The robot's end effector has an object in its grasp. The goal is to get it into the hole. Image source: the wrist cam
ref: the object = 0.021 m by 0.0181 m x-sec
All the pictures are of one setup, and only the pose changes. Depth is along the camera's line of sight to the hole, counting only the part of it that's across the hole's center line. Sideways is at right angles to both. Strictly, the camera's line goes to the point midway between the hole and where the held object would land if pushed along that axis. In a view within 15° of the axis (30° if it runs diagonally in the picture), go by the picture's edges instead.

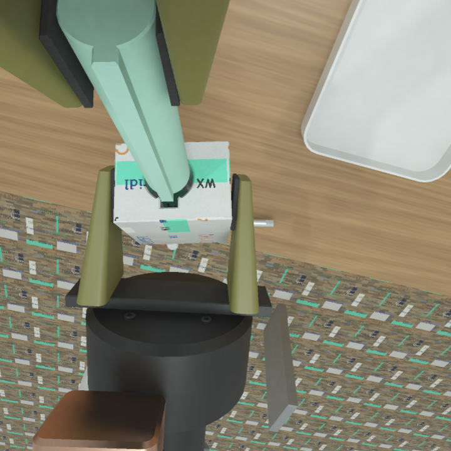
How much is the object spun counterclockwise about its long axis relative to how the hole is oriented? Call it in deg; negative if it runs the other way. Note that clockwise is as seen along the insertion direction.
0
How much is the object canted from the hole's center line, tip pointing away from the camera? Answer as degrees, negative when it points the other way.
0
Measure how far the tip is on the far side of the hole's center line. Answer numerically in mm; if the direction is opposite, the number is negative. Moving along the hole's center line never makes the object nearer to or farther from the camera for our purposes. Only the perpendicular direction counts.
0
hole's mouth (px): [168, 176]
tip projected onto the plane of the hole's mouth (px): [168, 176]

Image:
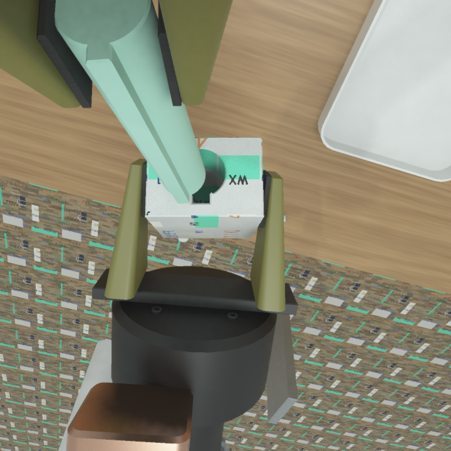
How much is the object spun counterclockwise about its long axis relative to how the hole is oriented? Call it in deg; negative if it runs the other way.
2
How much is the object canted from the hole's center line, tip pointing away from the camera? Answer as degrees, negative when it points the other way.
-3
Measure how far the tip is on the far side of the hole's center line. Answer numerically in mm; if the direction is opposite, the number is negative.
-1
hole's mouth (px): [201, 171]
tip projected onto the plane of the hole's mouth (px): [184, 177]

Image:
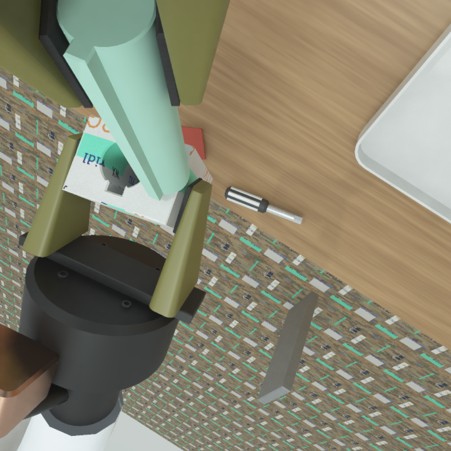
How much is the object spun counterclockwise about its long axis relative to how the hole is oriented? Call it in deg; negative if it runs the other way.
-5
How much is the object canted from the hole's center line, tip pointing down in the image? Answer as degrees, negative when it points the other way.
6
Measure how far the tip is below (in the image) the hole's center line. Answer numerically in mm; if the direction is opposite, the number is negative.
5
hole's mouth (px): [124, 163]
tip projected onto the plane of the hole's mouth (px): [168, 174]

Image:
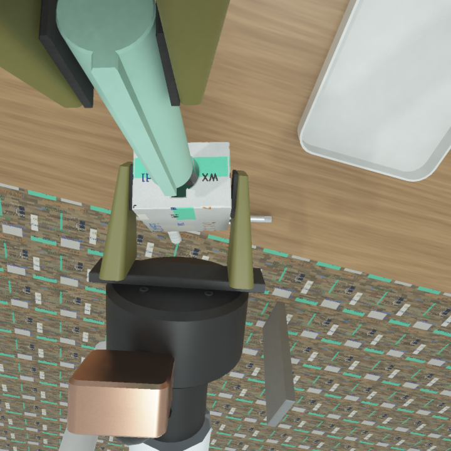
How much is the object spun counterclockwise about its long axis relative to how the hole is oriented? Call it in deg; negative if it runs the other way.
1
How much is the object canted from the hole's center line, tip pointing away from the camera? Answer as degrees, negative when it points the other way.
2
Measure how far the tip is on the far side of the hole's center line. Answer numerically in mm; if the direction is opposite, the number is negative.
-10
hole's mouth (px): [178, 171]
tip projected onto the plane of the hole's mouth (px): [178, 190]

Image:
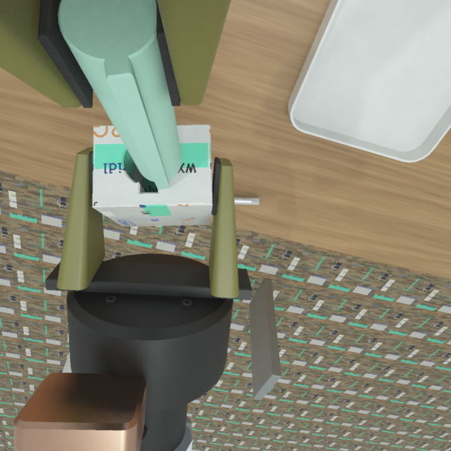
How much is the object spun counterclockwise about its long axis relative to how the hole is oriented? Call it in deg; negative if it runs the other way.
9
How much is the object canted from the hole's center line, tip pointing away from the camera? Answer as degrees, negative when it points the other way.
1
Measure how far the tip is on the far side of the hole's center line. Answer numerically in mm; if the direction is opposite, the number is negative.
-2
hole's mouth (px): [148, 160]
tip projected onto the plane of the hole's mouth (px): [159, 161]
